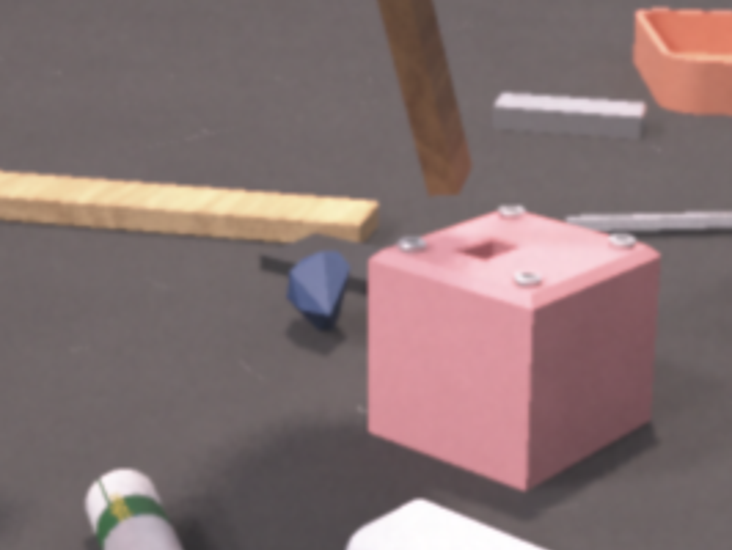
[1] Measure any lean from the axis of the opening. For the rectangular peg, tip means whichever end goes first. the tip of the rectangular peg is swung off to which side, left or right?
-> right
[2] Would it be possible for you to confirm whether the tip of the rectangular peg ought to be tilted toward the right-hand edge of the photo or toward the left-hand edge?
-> It ought to be tilted toward the left-hand edge.
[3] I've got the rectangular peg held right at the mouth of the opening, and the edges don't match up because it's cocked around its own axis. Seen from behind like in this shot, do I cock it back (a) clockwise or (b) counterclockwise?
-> a
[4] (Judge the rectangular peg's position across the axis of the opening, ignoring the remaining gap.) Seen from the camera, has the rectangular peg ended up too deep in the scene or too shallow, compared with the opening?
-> Too deep
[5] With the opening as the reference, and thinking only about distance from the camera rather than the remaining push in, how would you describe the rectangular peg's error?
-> Further from the camera than the target
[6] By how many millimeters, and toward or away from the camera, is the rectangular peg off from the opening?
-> 6 mm away from the camera.
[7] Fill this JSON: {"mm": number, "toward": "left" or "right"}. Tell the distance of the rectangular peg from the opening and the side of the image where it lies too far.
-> {"mm": 7, "toward": "left"}
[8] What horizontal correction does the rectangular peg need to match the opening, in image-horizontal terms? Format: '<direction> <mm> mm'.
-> right 7 mm
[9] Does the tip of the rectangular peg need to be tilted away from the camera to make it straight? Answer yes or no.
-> no
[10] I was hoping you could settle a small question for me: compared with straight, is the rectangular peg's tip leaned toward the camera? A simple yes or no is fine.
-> No
